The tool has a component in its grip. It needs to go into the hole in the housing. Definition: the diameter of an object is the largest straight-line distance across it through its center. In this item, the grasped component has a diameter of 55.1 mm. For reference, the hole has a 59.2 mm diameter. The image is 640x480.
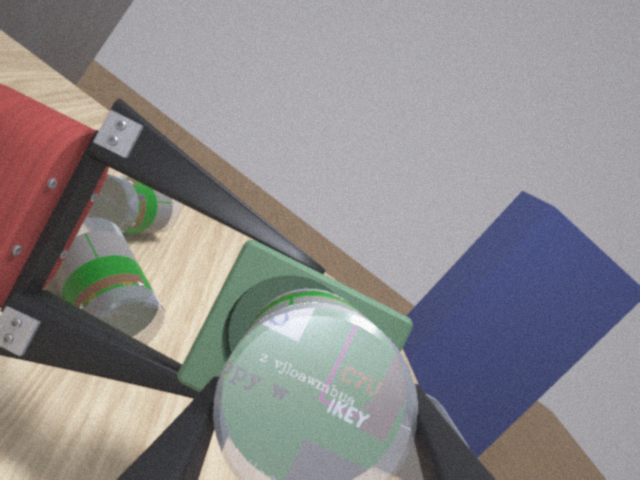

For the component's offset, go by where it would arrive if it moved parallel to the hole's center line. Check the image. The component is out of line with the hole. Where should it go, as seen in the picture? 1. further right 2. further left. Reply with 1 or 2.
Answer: 2
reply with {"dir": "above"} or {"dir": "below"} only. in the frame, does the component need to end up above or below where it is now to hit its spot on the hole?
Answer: {"dir": "above"}
